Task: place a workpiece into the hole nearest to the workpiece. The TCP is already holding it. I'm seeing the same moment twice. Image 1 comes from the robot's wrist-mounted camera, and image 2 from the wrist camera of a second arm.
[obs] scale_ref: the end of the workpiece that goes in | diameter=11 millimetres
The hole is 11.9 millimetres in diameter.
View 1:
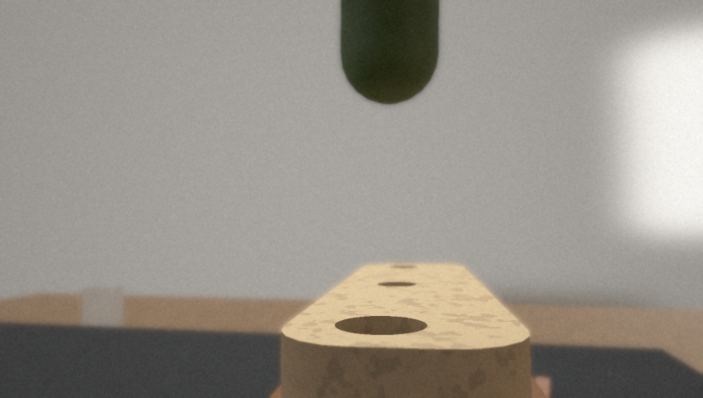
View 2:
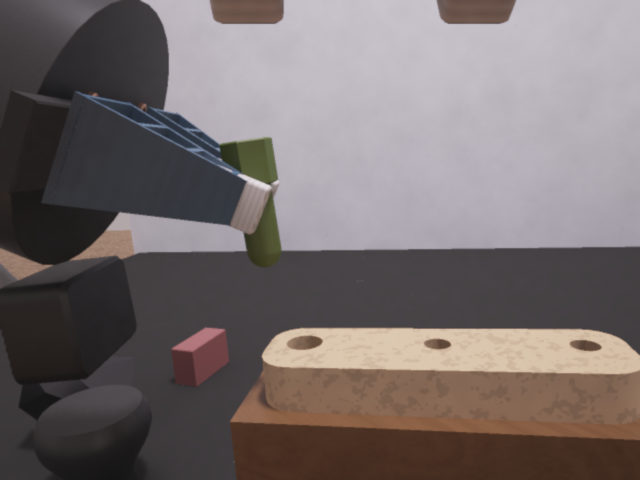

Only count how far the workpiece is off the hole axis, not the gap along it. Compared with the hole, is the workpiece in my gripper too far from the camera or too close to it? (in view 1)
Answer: It's too close to the camera.
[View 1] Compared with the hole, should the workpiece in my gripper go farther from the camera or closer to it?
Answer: It should go farther from the camera.
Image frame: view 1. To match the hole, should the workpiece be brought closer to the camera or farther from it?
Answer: Farther
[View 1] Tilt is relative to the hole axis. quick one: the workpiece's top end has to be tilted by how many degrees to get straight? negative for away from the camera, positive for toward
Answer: -4°
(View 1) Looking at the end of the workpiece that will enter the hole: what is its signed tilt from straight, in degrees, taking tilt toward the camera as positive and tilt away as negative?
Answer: -4°
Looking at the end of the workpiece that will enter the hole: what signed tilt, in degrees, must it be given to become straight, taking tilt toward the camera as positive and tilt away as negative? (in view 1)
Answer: 4°
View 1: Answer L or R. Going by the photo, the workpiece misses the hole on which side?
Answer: R
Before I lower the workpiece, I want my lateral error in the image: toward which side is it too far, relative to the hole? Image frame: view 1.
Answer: The right.
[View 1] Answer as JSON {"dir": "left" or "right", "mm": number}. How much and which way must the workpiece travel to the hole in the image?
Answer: {"dir": "left", "mm": 1.3}
